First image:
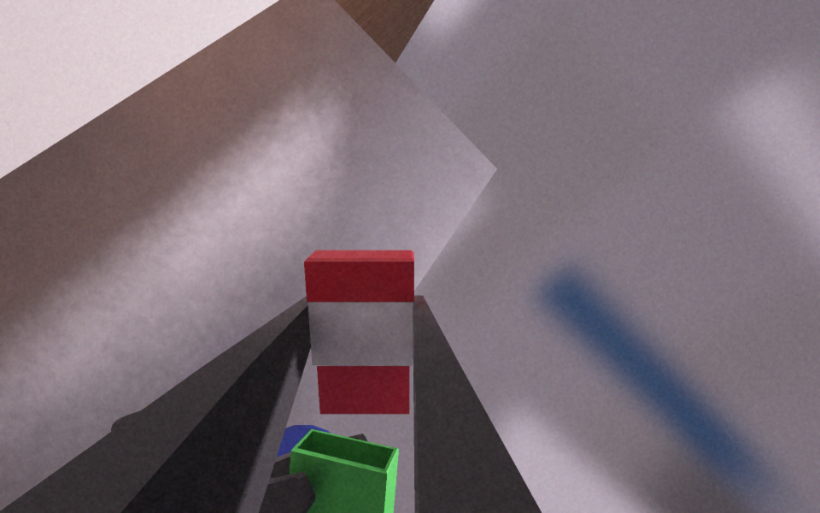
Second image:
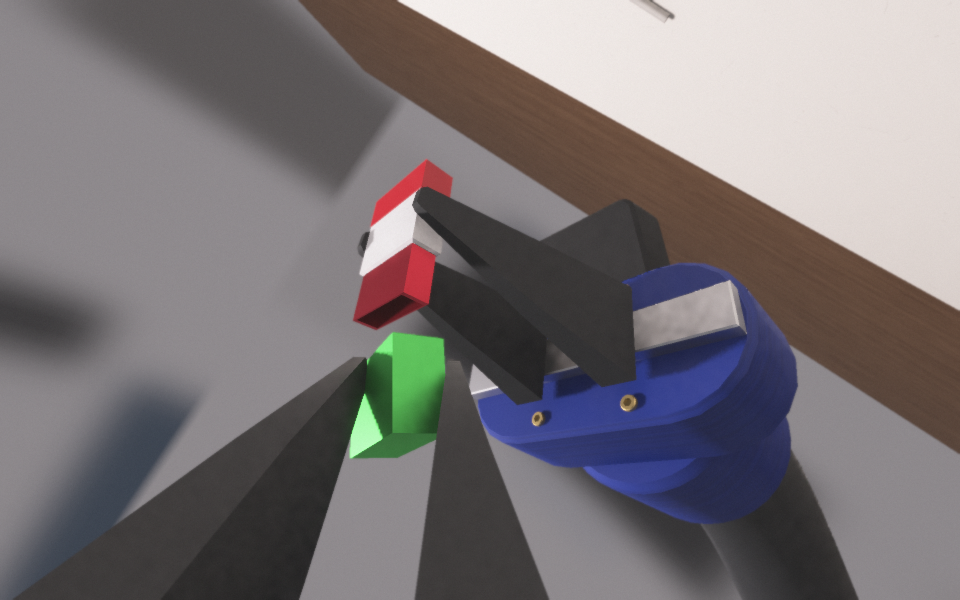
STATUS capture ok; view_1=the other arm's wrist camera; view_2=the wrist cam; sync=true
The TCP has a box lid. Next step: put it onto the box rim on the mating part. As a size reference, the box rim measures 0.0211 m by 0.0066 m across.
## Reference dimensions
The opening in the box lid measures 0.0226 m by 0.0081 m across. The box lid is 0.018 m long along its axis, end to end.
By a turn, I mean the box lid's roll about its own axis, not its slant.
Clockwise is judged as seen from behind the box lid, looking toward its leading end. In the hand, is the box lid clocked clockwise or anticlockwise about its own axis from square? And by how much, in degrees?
clockwise, 27 deg

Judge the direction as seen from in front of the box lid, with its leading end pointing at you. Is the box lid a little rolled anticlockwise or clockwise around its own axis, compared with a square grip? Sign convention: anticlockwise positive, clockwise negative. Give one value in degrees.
27

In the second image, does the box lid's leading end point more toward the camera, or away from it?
away
